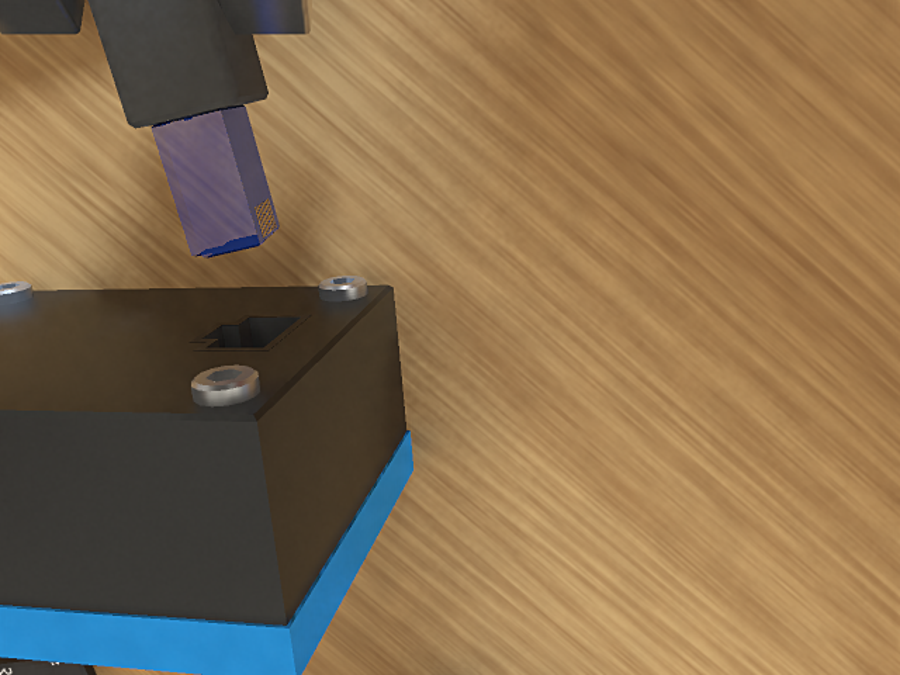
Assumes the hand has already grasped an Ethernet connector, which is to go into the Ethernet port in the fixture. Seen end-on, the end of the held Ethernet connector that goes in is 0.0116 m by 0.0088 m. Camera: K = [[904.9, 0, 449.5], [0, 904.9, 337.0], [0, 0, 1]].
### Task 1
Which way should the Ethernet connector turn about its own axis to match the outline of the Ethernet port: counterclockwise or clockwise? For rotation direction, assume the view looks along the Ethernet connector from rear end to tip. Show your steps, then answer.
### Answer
Across its tip, its midline runs from x=207, y=251 to x=280, y=234
Matched to the Ethernet port, that would run from x=210, y=249 to x=278, y=236
So it's rolled about 12° counterclockwise
So: clockwise
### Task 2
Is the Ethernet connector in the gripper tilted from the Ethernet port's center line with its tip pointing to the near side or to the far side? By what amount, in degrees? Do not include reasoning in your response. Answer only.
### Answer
near side, 4 deg
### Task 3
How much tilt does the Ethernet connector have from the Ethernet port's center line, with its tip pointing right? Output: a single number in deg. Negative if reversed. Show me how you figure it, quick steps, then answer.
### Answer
Tip at x=243, y=243
20 mm back along its center line: x=191, y=67
If it were straight, that would be at x=217, y=62
The difference has a component of 27.5 px left
At about 9.41 px/mm, that's 27.5 / 9.41 = 2.9 mm
Its rear end leans asin(2.9 / 20) = 8° that way, so its tip points right
So: 8
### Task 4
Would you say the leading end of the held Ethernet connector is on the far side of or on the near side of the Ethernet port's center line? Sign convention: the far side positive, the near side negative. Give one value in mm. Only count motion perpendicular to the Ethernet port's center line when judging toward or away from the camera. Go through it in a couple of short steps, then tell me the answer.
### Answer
Tip at x=243, y=243, Ethernet port at x=255, y=332
Gap along the axis ≈ 11.3 mm
Pushed straight in, it lands at x=256, y=335
Its miss has a component of 3.6 px to the near side
Scale that way ≈ 2.33 px/mm
Offset = 3.6 / 2.33 = 1.5 mm
So: -1.5
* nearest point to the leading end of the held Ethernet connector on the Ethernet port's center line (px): x=242, y=240
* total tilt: 9 deg
